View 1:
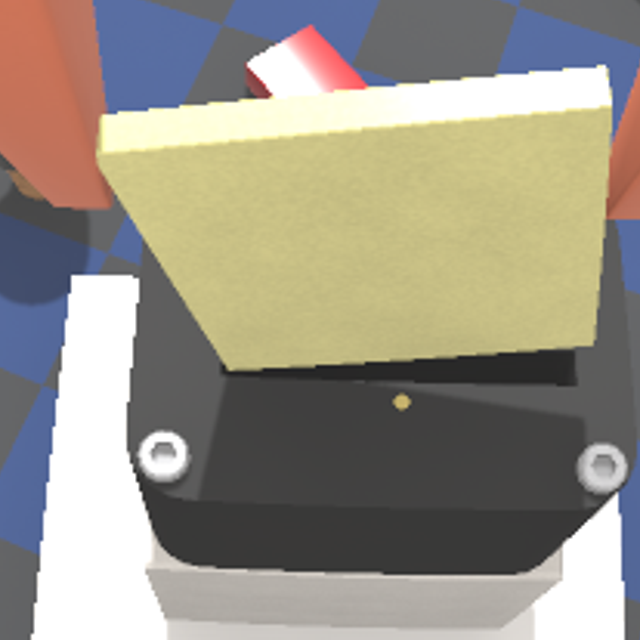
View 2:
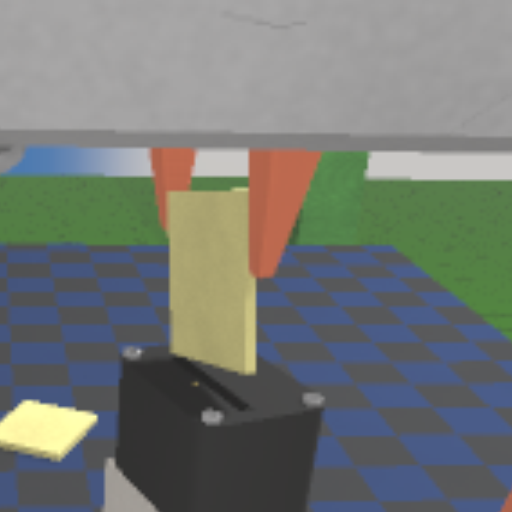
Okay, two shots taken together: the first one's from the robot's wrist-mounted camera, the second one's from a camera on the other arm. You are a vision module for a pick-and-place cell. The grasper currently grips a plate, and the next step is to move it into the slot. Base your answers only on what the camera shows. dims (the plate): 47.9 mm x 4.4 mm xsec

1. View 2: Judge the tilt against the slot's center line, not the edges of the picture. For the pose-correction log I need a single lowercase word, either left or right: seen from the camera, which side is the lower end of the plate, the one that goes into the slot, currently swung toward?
right
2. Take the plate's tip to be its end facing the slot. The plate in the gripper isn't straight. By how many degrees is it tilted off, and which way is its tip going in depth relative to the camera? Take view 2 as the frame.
11°, tip toward the camera
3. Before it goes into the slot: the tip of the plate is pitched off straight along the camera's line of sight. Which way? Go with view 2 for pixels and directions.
Toward the lens
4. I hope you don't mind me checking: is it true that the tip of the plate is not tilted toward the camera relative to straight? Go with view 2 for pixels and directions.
No
